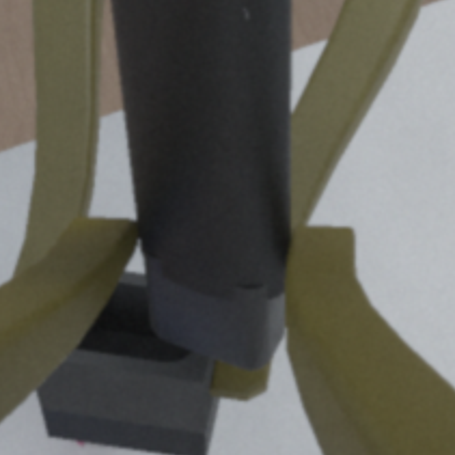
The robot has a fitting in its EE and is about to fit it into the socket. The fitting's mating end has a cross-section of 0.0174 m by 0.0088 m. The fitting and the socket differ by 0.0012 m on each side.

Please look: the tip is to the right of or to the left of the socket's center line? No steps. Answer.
Right
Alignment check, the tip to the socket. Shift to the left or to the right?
Left
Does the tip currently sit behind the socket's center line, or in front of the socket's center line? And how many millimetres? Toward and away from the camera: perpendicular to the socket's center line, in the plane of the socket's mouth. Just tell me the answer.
In front, 5.8 mm
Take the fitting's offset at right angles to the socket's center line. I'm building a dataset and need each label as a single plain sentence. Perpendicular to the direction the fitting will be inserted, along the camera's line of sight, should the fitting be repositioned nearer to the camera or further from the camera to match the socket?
It should be repositioned further from the camera.
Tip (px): (218, 330)
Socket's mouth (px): (129, 319)
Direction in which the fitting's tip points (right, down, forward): [-0.03, 0.77, 0.63]
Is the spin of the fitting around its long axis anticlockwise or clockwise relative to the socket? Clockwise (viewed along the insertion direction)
Clockwise
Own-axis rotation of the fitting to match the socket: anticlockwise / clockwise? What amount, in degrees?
Anticlockwise, 15°
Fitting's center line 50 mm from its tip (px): (200, 33)
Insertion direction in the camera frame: [-0.07, 0.69, 0.72]
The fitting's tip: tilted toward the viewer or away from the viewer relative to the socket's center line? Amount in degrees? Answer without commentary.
Toward, 7°
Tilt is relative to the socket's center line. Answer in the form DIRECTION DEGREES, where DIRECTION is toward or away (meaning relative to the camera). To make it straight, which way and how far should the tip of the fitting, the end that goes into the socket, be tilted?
away 7
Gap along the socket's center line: 4.1 mm
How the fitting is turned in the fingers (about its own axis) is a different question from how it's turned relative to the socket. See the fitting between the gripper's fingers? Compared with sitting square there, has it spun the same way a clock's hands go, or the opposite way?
It has spun the same way as a clock's hands, by 21°.
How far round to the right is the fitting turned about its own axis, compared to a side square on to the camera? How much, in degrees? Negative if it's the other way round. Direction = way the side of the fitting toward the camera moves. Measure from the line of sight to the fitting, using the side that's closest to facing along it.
-29
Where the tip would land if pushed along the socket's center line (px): (218, 346)
